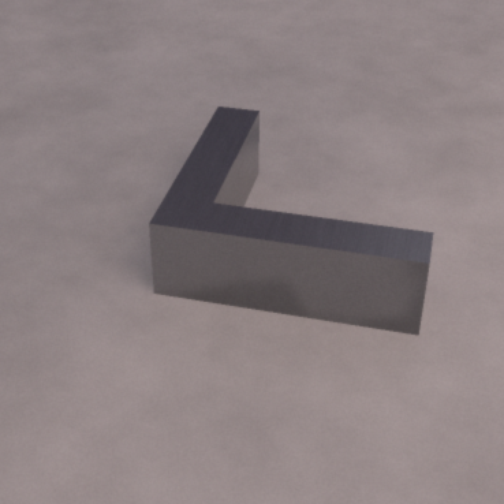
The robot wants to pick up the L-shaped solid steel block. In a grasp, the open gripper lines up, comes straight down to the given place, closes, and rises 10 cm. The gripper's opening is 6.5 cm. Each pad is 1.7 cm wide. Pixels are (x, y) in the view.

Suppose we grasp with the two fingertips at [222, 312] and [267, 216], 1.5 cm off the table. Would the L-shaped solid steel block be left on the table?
No.
